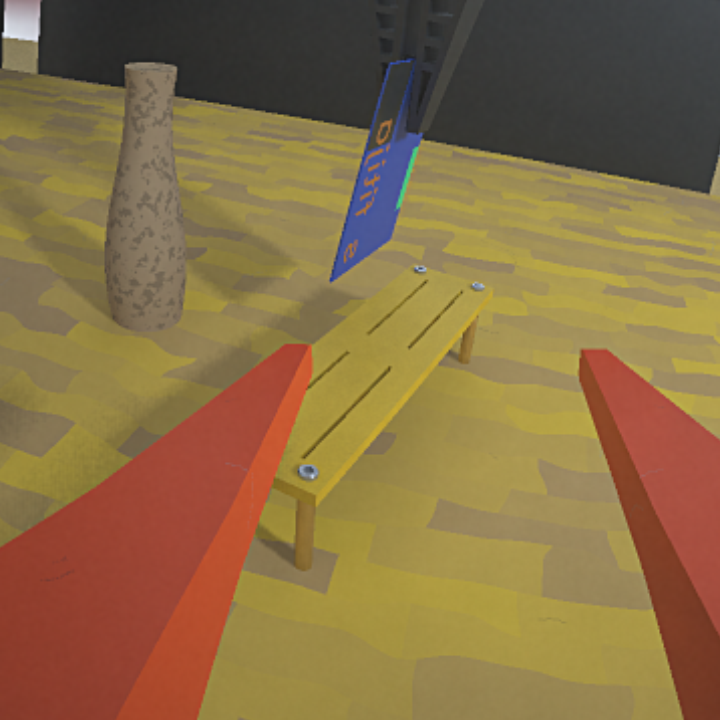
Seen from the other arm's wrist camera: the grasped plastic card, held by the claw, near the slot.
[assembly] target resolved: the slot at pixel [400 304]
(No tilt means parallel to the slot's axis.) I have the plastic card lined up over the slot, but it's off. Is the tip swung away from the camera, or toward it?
Away from the camera.
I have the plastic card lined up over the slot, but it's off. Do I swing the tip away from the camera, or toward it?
Toward the camera.
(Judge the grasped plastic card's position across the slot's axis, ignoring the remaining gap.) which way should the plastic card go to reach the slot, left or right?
right
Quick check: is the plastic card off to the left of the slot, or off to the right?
It's off to the left.
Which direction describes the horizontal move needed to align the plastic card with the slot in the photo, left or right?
Right
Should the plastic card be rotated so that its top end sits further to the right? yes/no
no
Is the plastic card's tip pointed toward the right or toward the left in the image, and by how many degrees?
Toward the left, 8°
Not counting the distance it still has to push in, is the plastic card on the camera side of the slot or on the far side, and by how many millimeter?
On the far side, 30.0 mm.
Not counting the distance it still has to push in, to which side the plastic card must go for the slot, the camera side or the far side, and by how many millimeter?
To the camera side, 30.0 mm.
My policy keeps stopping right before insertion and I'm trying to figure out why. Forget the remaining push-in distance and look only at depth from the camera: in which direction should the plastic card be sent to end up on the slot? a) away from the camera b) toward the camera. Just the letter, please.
b
